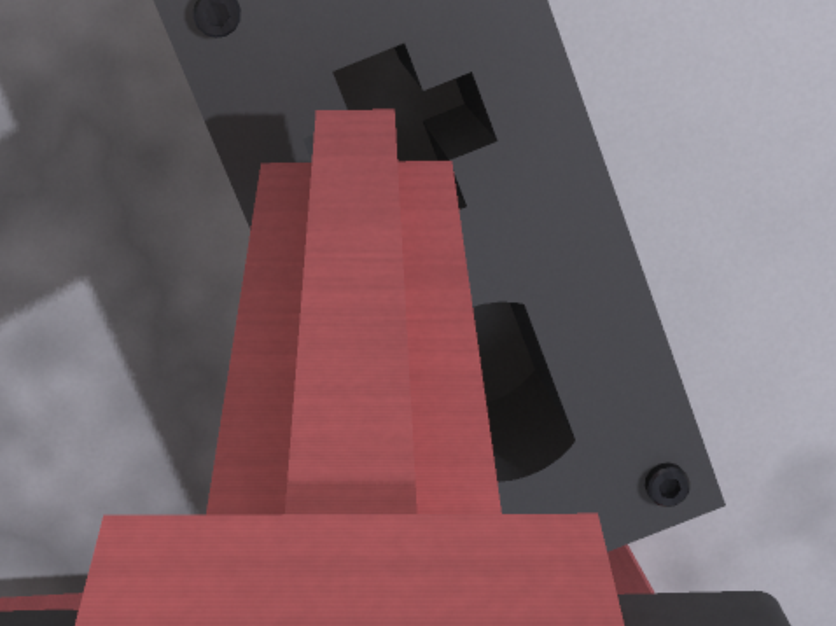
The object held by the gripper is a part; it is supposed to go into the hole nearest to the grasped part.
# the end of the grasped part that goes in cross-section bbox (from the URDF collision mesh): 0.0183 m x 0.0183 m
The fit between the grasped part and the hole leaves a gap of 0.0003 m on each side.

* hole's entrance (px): [400, 140]
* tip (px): [356, 194]
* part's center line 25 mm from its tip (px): [355, 337]
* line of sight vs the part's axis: 27.4°
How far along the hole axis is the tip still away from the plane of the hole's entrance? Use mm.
Hard to tell from nearly end-on: probably 1 to 15 mm. A side view would settle it.
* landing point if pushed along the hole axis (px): [348, 169]
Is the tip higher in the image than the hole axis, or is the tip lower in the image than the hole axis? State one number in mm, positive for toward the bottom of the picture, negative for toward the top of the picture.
3.1
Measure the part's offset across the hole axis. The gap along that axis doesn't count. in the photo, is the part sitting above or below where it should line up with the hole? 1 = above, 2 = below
2
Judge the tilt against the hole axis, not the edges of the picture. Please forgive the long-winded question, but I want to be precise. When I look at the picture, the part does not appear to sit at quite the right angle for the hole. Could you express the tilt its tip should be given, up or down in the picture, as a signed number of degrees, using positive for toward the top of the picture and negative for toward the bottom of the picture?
-12.4°
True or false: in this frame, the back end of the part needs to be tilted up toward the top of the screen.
True
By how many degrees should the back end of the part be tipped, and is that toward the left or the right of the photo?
5.2°, toward the right.
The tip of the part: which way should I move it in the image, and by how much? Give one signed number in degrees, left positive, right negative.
5.2°
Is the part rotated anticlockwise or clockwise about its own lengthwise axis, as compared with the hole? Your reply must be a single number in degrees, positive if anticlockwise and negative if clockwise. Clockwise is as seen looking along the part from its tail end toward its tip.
-19.6
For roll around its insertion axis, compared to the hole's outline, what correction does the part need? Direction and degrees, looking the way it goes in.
Counterclockwise 19.6°
